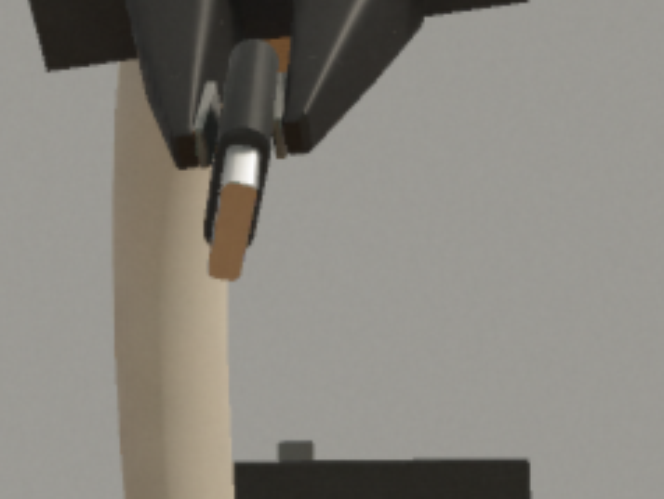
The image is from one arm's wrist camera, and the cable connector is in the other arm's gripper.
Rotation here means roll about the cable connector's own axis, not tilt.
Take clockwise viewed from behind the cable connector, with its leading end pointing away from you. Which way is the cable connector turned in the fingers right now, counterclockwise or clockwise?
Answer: Counterclockwise

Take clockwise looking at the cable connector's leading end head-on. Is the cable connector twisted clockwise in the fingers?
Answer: Yes

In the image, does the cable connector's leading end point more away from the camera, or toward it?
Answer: Toward
